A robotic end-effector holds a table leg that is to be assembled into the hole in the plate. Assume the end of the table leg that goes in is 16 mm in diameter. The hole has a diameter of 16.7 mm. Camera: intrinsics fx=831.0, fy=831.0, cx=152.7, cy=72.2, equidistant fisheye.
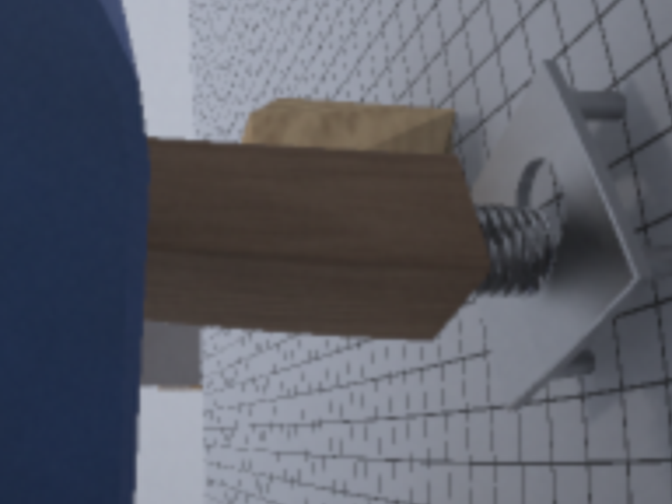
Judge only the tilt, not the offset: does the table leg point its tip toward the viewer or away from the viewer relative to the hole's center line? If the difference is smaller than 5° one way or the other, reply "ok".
ok
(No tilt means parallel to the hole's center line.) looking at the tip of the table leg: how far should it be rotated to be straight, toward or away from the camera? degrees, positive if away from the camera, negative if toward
-3°
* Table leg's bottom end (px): [531, 252]
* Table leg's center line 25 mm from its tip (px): [401, 247]
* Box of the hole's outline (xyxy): [515, 158, 565, 256]
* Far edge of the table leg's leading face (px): [509, 252]
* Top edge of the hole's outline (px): [536, 158]
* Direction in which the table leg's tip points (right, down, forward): [0.99, 0.11, 0.11]
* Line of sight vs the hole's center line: 59°
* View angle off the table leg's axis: 57°
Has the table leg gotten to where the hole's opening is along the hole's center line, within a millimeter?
Yes
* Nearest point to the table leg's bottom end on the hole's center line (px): [535, 207]
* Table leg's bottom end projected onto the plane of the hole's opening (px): [535, 252]
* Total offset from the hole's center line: 8 mm
